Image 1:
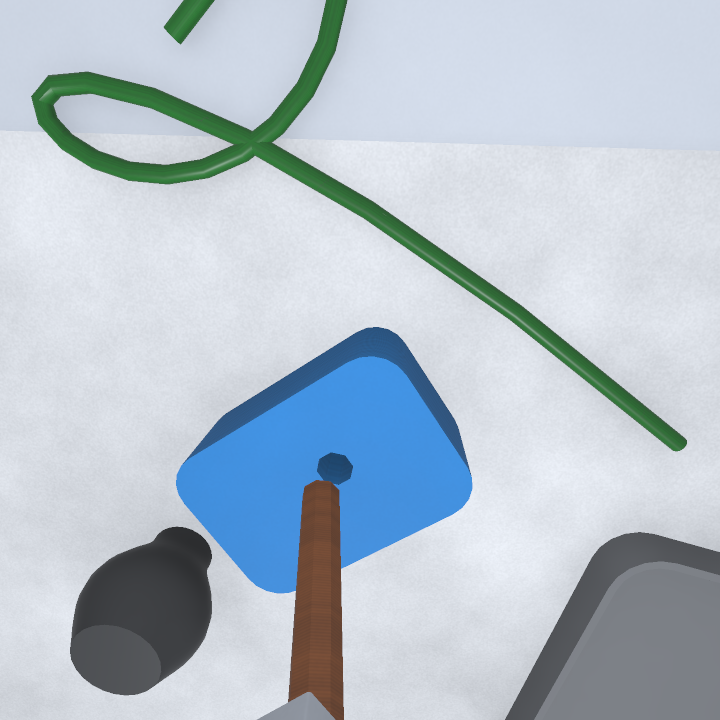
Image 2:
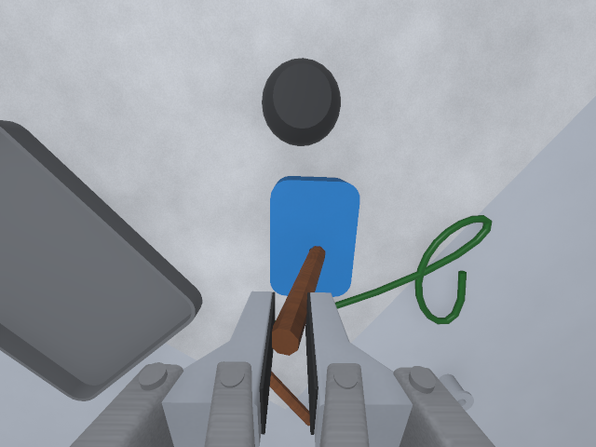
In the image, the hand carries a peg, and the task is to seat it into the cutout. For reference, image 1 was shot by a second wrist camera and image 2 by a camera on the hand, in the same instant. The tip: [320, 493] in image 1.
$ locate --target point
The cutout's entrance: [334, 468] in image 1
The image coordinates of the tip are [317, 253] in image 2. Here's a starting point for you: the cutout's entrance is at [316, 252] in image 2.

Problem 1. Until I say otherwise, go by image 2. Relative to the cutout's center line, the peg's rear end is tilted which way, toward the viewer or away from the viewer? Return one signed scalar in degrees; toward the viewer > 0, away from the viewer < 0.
4

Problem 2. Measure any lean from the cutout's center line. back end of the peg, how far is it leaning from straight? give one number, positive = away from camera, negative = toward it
-4°

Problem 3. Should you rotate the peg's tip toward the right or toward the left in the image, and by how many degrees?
Toward the left, 13°

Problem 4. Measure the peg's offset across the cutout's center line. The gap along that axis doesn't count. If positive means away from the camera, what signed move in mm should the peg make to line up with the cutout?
+3 mm

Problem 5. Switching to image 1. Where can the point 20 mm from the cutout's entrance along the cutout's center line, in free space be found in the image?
[323, 519]

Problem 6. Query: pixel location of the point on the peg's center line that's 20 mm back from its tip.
[319, 568]

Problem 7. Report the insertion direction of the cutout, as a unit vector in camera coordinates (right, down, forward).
[0.07, -0.31, 0.95]

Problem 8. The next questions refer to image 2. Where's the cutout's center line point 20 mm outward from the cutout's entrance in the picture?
[320, 269]

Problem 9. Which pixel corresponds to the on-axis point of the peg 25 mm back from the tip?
[309, 275]

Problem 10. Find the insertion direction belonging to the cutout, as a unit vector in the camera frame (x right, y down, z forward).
[-0.01, -0.27, 0.96]

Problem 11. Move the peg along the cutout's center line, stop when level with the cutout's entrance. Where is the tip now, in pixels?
[316, 247]

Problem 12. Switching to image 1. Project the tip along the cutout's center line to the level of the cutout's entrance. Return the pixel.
[325, 475]
